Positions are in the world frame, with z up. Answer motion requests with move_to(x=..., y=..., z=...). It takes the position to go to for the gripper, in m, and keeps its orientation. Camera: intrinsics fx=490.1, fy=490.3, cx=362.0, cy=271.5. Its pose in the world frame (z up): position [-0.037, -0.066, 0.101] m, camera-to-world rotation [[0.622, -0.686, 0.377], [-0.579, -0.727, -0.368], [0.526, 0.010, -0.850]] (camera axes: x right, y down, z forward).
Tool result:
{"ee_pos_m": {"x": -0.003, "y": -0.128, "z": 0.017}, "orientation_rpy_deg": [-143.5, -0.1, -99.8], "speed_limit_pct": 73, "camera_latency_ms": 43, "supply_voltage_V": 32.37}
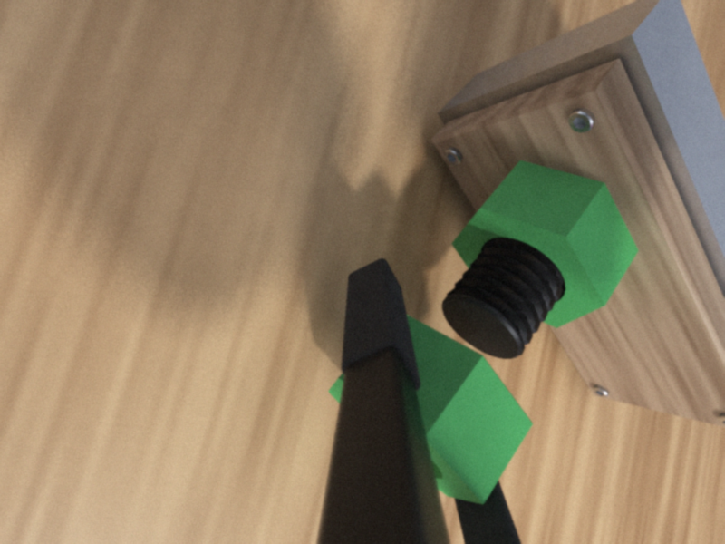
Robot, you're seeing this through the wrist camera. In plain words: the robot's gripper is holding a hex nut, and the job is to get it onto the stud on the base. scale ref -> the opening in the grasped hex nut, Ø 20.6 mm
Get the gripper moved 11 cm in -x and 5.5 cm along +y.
move_to(x=-0.113, y=-0.073, z=0.017)
